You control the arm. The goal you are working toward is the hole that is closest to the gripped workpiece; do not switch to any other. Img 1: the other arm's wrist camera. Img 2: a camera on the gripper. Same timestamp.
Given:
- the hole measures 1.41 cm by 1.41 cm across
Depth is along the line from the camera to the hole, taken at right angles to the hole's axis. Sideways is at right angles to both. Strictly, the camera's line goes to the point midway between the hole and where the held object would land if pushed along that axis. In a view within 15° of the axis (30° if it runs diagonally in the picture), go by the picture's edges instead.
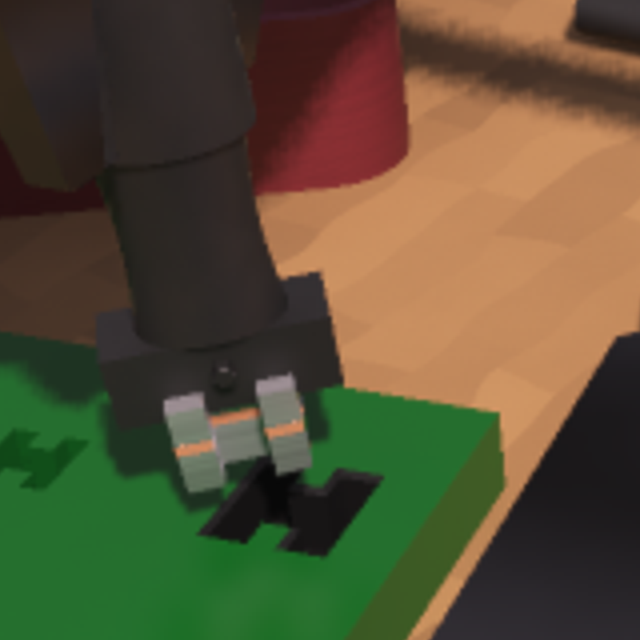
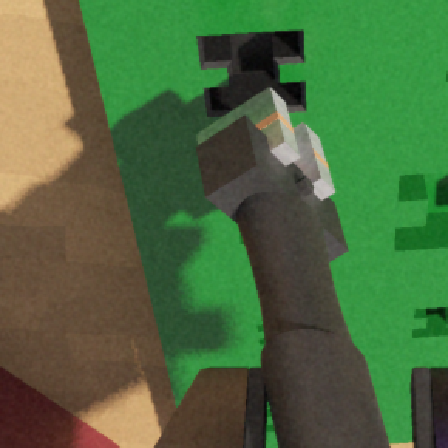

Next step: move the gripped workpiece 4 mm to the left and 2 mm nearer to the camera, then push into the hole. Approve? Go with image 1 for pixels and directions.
Not yet. That move goes the wrong way. Swing the gripped workpiece's back end 4° to the right and 6° further from the camera, pivoting on its tip. Turn it 32° clockwise, as seen from its back end. Move the gripped workpiece 4 mm to the right and 2 mm nearer to the camera. Then guide it straight in.
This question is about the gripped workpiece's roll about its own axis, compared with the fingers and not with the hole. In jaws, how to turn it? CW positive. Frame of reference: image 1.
+31°
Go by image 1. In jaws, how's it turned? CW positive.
-31°
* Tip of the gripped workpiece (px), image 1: (246, 443)
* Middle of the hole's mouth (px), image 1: (292, 504)
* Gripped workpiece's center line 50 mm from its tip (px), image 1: (146, 68)
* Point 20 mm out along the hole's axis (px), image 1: (270, 359)
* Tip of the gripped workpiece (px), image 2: (258, 134)
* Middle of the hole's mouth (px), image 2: (253, 75)
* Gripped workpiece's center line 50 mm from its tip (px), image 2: (327, 413)
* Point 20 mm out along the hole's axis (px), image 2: (259, 170)
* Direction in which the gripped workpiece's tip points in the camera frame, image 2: [-0.21, -0.80, 0.56]
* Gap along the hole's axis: 8 mm
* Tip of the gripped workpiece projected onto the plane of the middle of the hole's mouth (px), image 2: (256, 98)
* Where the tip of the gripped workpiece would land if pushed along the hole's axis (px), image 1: (255, 498)
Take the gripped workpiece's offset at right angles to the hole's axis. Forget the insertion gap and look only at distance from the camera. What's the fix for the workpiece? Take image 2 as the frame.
Move it toward the camera.
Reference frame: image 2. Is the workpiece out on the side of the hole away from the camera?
Yes
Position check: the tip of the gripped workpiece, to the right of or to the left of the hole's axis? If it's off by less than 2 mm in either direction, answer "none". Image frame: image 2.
none
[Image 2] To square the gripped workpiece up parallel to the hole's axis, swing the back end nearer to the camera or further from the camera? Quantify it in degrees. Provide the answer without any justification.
0°
